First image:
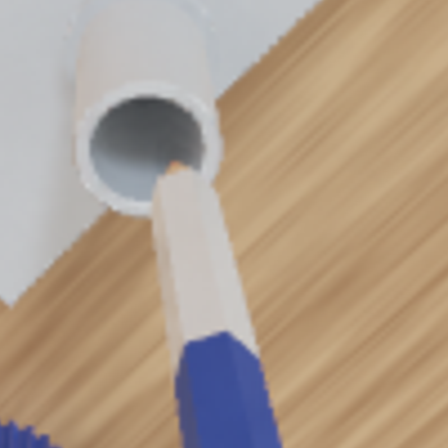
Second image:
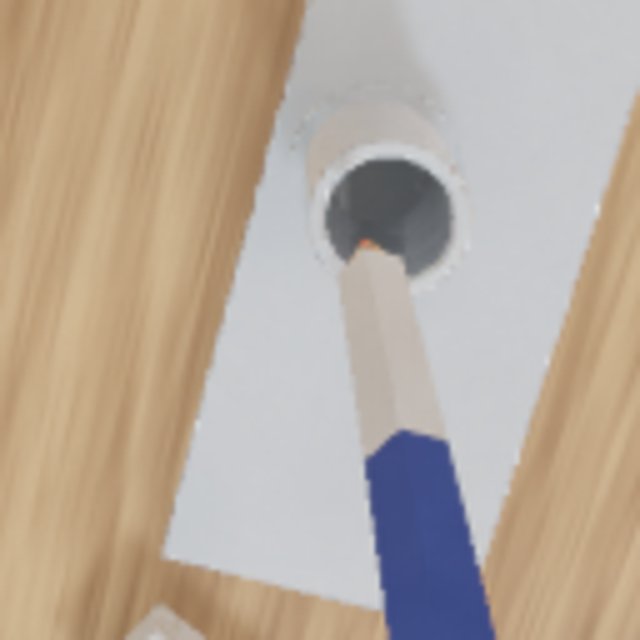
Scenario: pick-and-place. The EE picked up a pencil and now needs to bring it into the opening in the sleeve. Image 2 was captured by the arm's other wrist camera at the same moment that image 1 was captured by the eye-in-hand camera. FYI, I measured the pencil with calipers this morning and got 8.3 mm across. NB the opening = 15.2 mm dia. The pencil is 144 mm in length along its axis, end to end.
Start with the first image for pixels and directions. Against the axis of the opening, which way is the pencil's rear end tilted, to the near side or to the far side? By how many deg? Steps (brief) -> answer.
If it were straight, the pencil would be seen about 22° from end-on
It's seen about 17° from end-on
Its rear end leans 22 - 17 = 5° to the near side, so its leading end points to the far side
Answer: 5° to the near side
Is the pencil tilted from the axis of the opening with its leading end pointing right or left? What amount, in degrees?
2° left
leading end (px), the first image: [175, 164]
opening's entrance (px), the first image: [147, 151]
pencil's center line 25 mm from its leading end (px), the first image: [187, 225]
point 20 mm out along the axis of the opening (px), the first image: [151, 210]
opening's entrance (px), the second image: [389, 220]
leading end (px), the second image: [365, 243]
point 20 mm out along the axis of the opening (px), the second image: [397, 253]
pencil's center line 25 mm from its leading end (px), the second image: [379, 311]
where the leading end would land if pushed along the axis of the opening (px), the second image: [364, 234]
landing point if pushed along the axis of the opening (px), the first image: [174, 149]
